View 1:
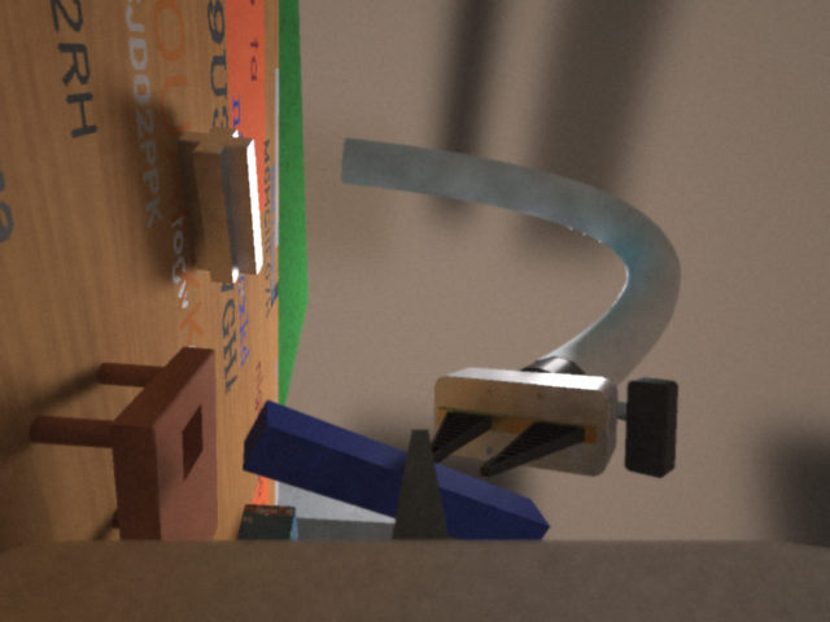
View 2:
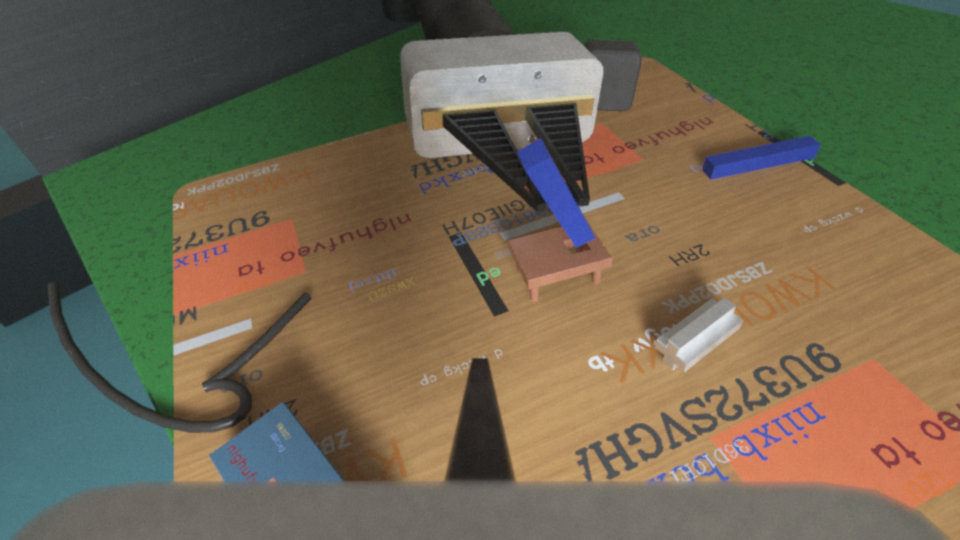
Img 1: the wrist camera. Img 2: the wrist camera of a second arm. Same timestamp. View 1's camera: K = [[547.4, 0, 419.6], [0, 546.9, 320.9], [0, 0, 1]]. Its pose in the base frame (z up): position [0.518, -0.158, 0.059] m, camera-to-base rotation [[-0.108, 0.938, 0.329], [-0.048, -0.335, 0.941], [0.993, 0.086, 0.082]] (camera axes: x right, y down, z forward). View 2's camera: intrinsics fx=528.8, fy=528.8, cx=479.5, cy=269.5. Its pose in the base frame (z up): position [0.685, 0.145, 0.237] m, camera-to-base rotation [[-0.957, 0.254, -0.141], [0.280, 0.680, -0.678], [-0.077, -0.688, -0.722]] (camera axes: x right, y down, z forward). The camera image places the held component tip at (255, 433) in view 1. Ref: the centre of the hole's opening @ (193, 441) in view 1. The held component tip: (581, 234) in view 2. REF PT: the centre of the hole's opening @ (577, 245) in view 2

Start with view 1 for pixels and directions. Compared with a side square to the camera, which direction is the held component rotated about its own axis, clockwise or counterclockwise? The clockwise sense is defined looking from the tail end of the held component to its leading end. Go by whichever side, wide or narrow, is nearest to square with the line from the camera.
Counterclockwise
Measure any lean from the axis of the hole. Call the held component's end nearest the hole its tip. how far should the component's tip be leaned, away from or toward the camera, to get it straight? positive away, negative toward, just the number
+24°
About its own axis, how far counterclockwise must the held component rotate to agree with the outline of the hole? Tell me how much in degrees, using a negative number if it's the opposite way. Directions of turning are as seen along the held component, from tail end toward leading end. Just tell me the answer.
+4
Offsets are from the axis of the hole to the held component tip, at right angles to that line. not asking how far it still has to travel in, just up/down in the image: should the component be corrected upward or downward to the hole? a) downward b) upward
a
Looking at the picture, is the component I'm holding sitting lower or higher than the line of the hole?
higher
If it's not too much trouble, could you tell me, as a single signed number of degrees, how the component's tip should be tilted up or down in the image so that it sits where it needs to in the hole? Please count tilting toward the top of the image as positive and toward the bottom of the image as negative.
-15°
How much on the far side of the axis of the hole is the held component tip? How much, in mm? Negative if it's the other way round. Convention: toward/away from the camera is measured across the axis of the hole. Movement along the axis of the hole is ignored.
+3.5
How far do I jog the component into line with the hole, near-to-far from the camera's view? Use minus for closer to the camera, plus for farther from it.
-3.5 mm
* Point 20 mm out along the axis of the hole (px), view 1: (289, 447)
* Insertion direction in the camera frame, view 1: [-0.99, -0.09, -0.08]
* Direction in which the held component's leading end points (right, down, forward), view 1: [-0.83, -0.41, -0.39]
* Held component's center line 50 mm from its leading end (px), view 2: (554, 189)
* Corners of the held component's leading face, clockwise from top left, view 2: (568, 231), (587, 221), (595, 238), (576, 247)
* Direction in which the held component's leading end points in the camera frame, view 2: [0.42, 0.37, 0.83]
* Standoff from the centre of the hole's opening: 11.9 mm
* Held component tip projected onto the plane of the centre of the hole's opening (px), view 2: (580, 249)
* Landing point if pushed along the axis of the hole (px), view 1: (199, 429)
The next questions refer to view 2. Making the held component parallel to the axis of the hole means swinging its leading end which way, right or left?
Left
